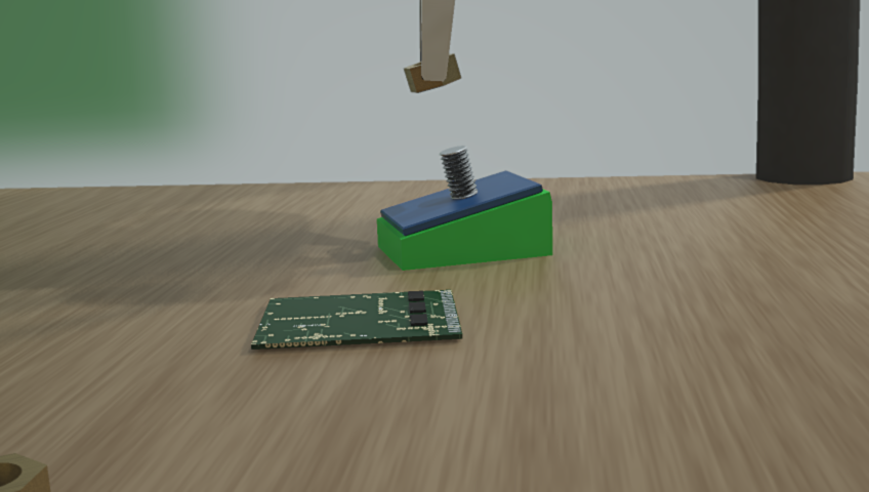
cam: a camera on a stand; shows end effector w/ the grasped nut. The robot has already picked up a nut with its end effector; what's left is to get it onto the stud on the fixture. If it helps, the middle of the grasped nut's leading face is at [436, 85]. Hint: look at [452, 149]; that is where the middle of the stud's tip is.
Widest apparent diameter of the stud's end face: 28 px
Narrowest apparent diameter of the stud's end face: 5 px
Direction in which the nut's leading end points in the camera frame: [0.29, 0.92, 0.25]
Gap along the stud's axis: 27 mm
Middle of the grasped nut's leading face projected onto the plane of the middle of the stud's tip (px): [452, 150]

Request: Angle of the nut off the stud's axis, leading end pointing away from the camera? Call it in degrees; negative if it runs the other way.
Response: -0.9

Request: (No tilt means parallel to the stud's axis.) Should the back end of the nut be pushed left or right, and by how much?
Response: Right, 2.6°

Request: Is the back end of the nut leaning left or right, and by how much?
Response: Left, 2.6°

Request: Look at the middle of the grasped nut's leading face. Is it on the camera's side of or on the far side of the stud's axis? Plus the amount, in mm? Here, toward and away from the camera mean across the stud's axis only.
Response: Hard to tell from this view: probably between 8 mm to the camera's side and 3 mm to the far side. I'd look again from closer, or from another side.
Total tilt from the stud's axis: 2.7°
